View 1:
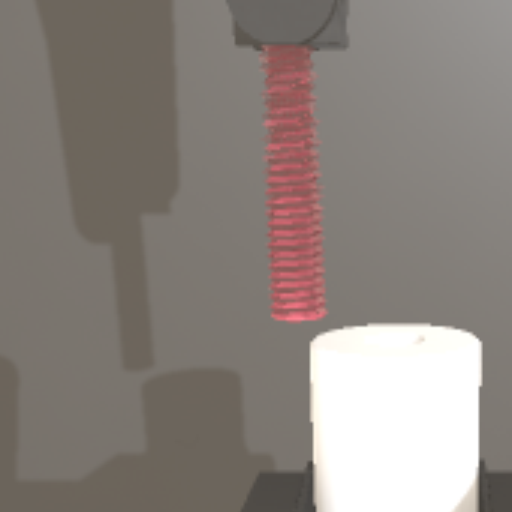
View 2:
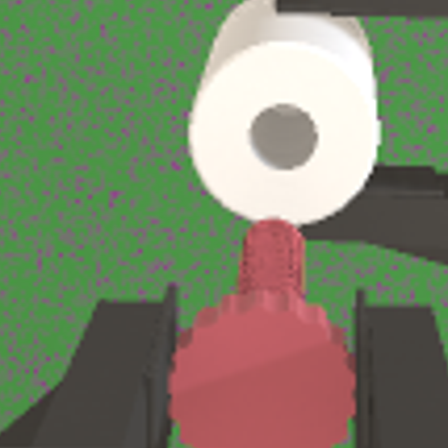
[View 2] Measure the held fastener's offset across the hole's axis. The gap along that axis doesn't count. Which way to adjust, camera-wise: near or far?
Near.
